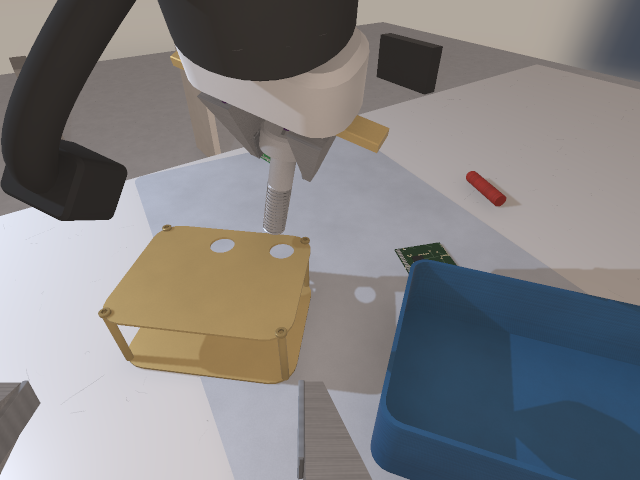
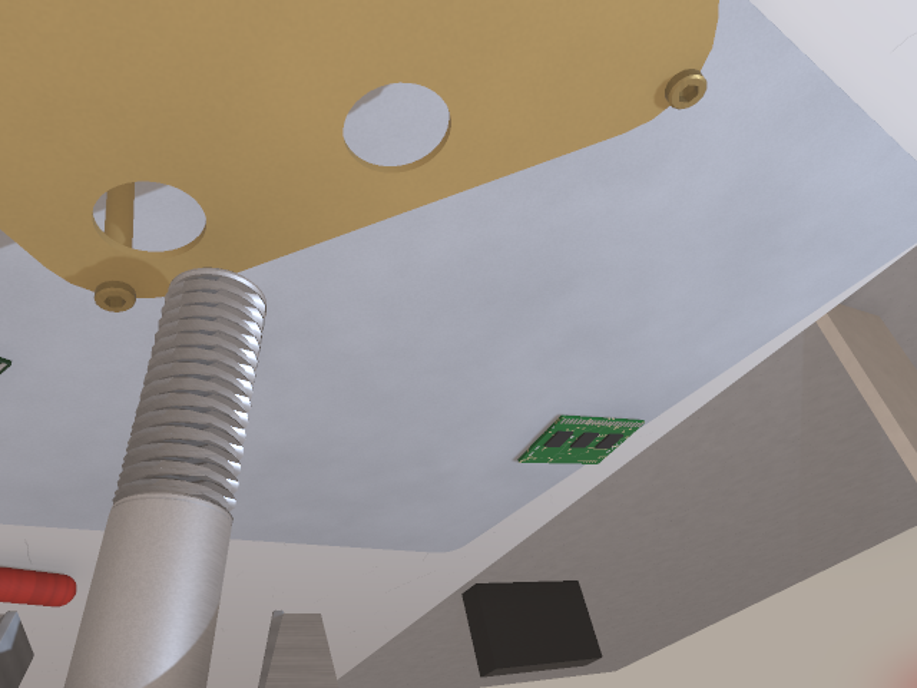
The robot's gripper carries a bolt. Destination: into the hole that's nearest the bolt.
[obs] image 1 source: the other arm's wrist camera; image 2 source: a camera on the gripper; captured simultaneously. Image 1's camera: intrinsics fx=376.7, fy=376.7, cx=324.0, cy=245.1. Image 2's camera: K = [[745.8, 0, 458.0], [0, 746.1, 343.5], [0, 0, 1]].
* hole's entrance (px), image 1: [281, 250]
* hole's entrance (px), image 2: [150, 222]
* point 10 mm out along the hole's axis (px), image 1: [280, 239]
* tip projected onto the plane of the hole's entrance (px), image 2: [215, 241]
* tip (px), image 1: [273, 227]
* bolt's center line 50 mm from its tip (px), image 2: [153, 610]
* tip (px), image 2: [218, 296]
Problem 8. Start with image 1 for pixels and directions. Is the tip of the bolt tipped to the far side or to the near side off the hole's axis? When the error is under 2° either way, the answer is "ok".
far side
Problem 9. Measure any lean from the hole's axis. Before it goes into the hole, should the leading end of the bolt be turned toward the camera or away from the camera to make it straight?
toward
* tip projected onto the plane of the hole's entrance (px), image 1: [275, 241]
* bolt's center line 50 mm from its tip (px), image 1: [282, 167]
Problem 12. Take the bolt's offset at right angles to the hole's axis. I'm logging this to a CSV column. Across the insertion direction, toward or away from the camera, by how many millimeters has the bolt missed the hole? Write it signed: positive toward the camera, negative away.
-10.2
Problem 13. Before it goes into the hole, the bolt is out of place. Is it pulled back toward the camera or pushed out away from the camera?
Pushed out
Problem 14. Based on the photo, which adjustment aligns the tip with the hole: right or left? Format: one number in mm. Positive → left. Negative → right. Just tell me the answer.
-4.2
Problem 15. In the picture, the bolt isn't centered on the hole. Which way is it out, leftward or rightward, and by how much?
Leftward, 4.2 mm
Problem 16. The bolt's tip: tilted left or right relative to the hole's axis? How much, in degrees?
left, 10°
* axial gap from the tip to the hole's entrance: 12.6 mm
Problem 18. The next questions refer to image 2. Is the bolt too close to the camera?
No.
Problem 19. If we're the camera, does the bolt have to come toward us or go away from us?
toward us
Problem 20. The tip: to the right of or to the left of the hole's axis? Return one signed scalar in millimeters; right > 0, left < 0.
10.2
